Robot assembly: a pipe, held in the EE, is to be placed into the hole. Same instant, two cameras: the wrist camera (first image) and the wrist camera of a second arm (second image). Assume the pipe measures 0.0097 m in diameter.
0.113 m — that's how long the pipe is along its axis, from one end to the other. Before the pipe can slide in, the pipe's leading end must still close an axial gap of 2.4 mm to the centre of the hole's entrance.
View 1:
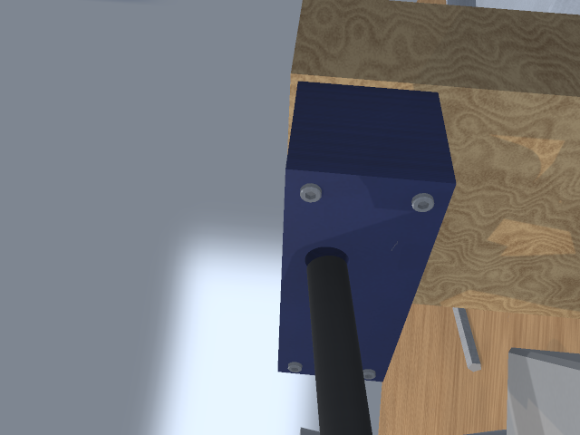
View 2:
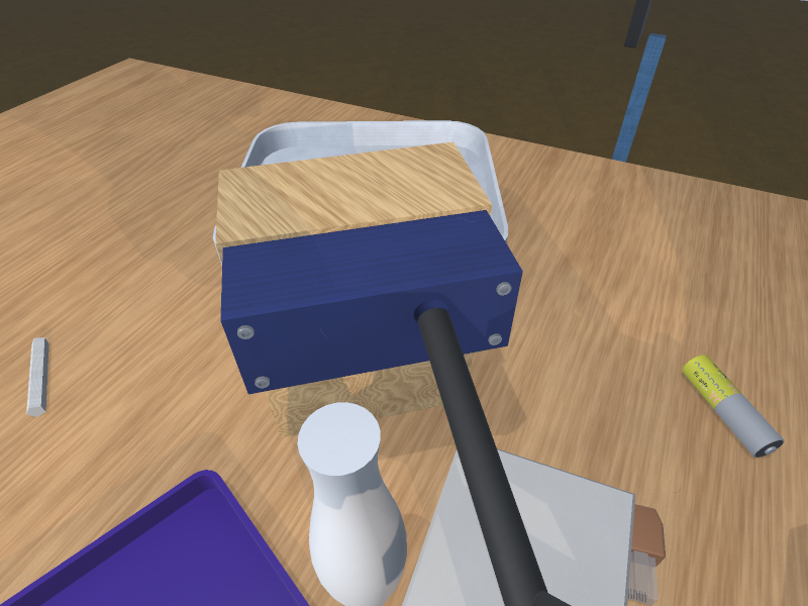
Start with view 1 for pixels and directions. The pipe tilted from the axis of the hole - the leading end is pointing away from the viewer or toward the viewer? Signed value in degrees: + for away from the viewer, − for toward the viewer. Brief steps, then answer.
If it were straight, the pipe would be seen about 52° from end-on
It's seen about 53° from end-on
Its rear end leans 53 - 52 = 1° away from the viewer, so its leading end points toward the viewer
Answer: -1
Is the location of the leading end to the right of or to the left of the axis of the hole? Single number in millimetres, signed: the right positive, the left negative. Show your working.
Leading end at (327, 268), hole at (327, 261)
Gap along the axis ≈ 2.4 mm
Pushed straight in, it lands at (327, 260)
Its miss has a component of 0.3 px to the right
Scale that way ≈ 4.18 px/mm
Offset = 0.3 / 4.18 = 0.1 mm
Answer: 0.1
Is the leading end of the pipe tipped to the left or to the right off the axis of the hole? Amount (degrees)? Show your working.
Leading end at (327, 268)
30 mm back along its center line: (340, 390)
If it were straight, that would be at (321, 389)
The difference has a component of 19.7 px to the right
At about 5.11 px/mm, that's 19.7 / 5.11 = 3.9 mm
Its rear end leans asin(3.9 / 30) = 7° that way, so its leading end points to the left
Answer: 7° left
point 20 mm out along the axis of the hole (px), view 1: (323, 334)
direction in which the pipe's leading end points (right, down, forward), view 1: [-0.05, -0.72, 0.69]
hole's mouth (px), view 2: (430, 312)
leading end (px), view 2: (433, 317)
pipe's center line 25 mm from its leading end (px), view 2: (457, 390)
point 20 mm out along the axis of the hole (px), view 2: (449, 362)
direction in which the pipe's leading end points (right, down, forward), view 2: [-0.23, -0.77, 0.60]
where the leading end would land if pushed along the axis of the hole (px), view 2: (431, 312)
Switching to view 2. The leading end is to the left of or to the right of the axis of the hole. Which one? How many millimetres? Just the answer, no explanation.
0.2 mm right
